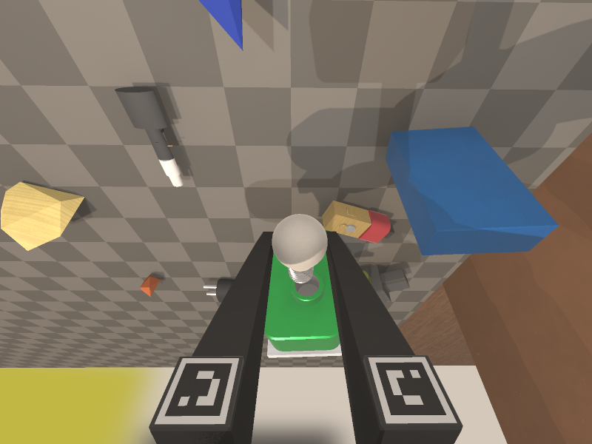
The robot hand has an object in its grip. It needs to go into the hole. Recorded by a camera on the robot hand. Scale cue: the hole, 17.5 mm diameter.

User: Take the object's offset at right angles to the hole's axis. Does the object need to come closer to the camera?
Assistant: Yes.
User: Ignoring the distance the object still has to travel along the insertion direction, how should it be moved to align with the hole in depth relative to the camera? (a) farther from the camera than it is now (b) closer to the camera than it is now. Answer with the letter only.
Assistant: b
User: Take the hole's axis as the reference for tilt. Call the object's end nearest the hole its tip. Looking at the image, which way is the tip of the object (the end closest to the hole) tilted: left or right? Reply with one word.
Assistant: left
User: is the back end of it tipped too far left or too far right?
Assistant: right
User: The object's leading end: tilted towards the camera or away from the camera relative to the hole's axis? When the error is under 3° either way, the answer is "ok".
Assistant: ok
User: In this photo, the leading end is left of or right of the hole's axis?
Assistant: Left
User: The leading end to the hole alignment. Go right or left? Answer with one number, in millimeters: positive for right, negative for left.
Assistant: +3
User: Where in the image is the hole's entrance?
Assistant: [307, 284]
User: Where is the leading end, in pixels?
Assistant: [301, 272]
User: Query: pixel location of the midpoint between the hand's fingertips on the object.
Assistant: [299, 237]
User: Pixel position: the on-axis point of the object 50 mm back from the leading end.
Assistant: [299, 227]
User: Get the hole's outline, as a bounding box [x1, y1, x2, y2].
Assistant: [294, 273, 319, 296]
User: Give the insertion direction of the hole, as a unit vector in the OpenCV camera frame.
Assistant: [0.11, 0.64, 0.76]
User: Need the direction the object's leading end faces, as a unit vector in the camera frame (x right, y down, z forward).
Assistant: [0.04, 0.64, 0.77]
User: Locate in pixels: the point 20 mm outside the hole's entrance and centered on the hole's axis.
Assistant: [304, 270]
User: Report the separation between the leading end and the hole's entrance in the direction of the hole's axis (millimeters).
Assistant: 11 mm
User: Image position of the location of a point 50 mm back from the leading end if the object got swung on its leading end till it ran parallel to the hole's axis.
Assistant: [291, 227]
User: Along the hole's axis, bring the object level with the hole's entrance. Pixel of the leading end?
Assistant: [302, 280]
